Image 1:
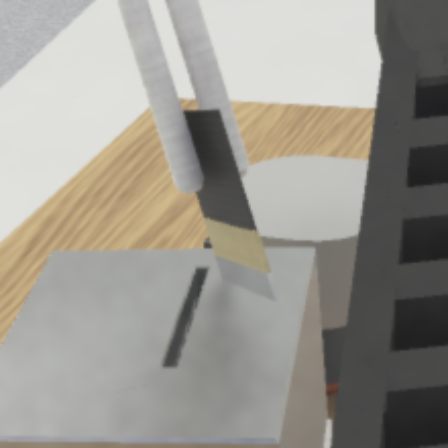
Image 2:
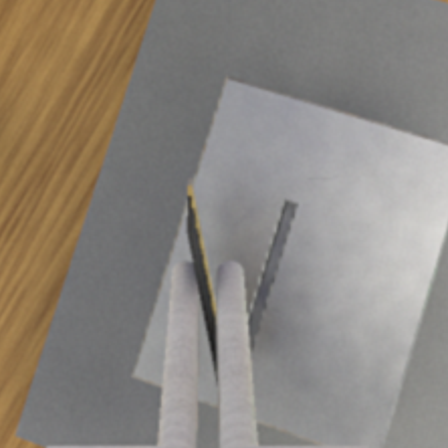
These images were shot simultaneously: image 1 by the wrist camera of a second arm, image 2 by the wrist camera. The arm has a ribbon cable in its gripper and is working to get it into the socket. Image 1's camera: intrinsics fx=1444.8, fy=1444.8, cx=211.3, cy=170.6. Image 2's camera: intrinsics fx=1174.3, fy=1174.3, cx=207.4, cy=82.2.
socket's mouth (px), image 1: [186, 313]
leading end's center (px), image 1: [249, 288]
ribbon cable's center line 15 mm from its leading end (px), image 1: [218, 190]
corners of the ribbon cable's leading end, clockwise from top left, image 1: [223, 279], [227, 278], [278, 299], [274, 301]
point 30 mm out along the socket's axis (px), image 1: [165, 126]
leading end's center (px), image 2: [206, 260]
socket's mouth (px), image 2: [264, 287]
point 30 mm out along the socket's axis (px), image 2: [238, 297]
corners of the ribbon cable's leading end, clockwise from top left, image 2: [189, 182], [193, 181], [223, 335], [219, 336]
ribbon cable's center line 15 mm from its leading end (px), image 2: [206, 292]
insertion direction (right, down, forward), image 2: [0.17, 0.12, 0.98]
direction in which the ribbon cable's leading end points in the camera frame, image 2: [0.00, -0.19, 0.98]
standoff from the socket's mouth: 5 mm
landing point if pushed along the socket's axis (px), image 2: [211, 259]
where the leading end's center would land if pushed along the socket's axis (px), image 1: [252, 318]
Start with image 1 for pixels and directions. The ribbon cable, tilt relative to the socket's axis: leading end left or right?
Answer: right
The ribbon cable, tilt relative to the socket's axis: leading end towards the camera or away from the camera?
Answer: towards
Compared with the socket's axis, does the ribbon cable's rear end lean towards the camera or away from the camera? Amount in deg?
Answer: 17° away
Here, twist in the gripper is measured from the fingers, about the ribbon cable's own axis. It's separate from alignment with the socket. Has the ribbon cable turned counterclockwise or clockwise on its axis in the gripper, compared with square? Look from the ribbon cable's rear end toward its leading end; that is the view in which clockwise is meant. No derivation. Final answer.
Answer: counterclockwise
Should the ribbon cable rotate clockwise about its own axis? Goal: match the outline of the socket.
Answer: yes
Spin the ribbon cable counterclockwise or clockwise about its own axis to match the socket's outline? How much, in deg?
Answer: 27° clockwise
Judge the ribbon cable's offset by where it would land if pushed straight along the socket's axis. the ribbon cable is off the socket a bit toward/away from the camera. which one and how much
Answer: toward, 4 mm
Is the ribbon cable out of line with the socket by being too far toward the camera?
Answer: Yes
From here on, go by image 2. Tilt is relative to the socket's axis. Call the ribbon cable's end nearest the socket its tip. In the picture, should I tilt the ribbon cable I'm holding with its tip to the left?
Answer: No
